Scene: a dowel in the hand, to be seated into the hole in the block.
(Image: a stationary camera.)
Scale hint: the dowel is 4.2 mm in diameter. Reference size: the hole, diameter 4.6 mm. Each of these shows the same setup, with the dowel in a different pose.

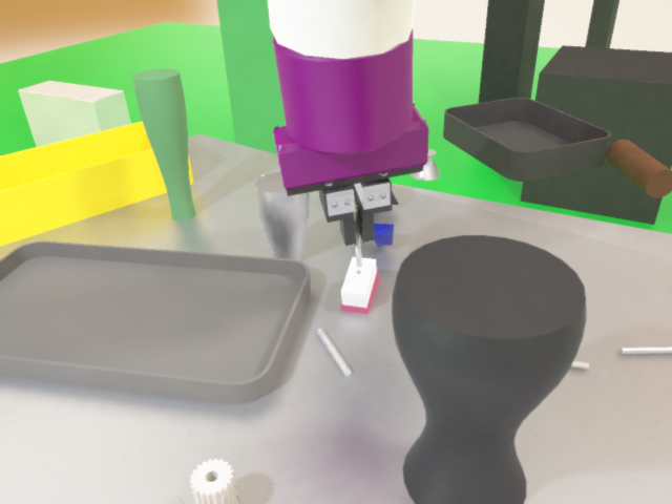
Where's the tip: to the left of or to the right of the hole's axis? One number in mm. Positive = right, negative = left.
1
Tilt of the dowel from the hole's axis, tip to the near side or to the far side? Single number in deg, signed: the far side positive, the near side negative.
-32
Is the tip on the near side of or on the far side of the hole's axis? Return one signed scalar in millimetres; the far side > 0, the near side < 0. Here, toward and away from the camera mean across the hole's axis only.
-8
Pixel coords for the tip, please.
(359, 267)
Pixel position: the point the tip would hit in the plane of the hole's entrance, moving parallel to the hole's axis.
(360, 279)

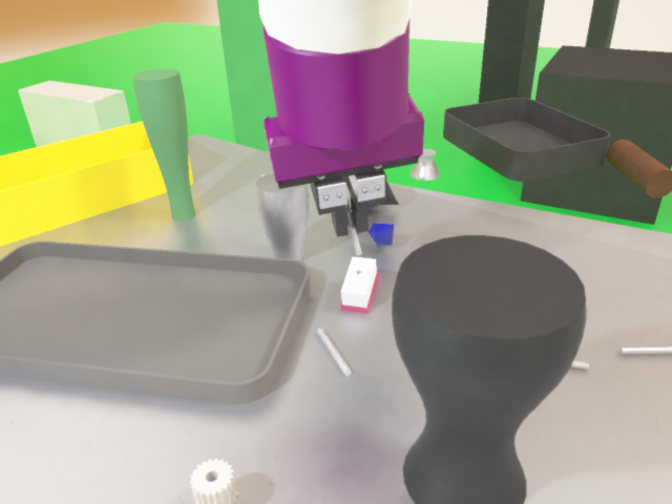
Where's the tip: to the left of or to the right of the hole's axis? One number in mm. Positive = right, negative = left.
1
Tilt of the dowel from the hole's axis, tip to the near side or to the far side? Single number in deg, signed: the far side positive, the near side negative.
-15
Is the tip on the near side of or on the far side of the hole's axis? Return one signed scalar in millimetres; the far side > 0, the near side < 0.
-3
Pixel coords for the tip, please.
(358, 253)
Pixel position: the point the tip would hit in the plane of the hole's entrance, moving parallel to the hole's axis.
(360, 274)

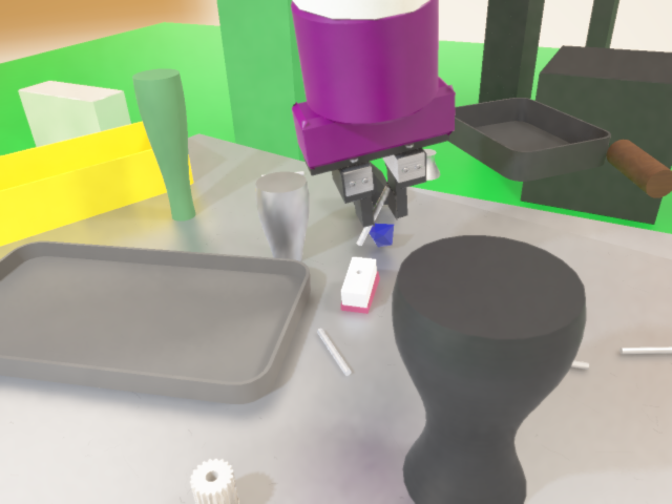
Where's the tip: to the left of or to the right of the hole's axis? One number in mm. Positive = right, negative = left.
1
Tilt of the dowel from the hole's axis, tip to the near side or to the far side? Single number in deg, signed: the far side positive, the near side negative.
-14
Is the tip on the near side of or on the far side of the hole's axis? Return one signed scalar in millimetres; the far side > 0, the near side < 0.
-5
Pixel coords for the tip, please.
(359, 244)
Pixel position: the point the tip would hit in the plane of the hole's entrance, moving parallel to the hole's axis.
(361, 276)

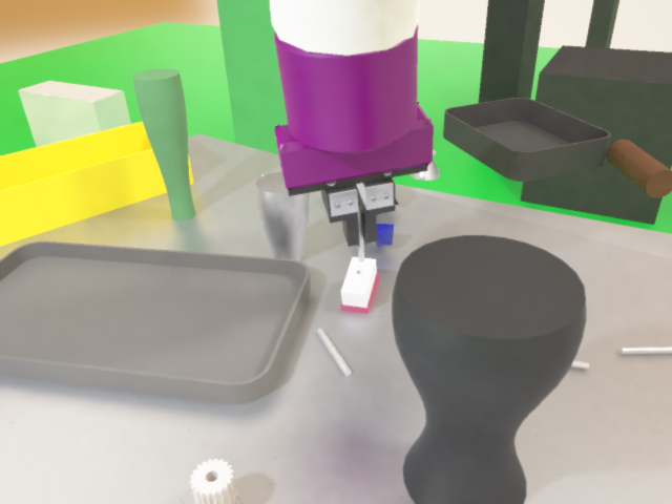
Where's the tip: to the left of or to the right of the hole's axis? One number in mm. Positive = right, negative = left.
2
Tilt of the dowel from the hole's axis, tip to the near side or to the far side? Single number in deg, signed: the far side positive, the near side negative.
0
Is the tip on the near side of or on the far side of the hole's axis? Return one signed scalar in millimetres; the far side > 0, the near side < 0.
-3
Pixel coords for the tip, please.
(361, 260)
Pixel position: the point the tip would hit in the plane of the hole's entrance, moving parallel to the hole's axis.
(362, 274)
